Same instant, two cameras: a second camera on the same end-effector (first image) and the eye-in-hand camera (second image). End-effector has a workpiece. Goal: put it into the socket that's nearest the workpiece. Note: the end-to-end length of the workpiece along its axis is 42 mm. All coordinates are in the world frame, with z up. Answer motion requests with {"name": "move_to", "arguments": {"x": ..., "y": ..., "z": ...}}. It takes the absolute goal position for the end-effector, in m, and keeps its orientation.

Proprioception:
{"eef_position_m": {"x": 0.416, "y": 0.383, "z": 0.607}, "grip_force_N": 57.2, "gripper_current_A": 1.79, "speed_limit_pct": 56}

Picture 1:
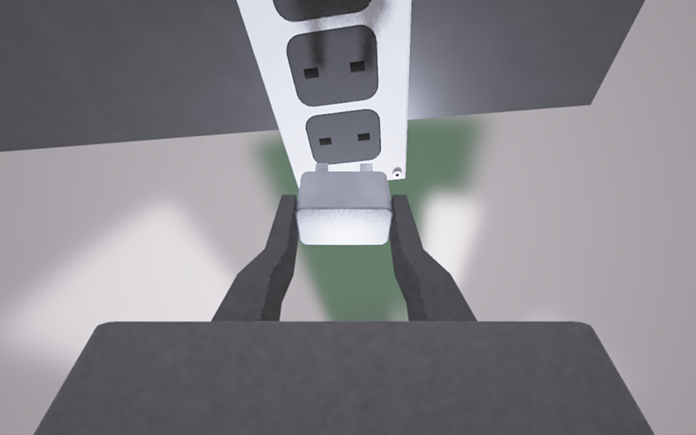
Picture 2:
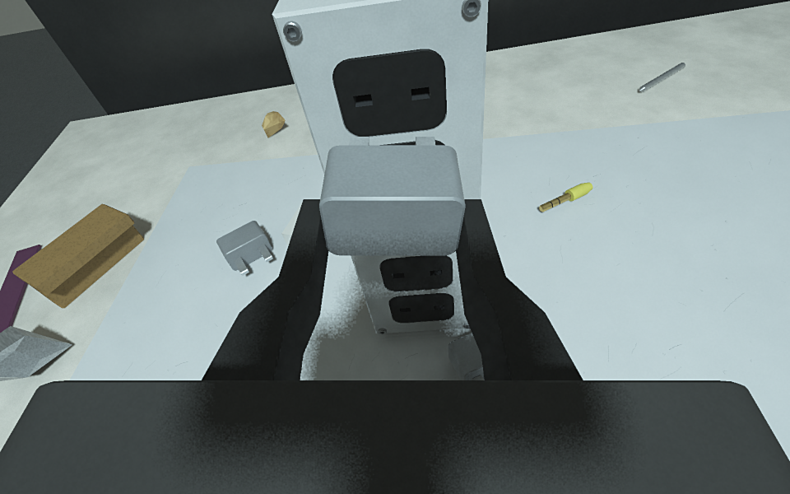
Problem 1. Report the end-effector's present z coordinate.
0.607 m
